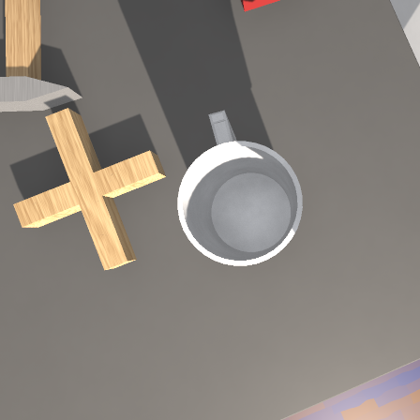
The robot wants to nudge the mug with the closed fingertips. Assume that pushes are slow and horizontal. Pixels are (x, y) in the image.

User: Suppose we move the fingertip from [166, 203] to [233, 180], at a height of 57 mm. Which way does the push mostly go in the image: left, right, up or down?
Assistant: right

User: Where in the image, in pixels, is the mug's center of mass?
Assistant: [245, 202]

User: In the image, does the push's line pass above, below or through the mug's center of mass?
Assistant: Above it

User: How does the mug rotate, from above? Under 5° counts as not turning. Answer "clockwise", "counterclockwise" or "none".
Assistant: clockwise
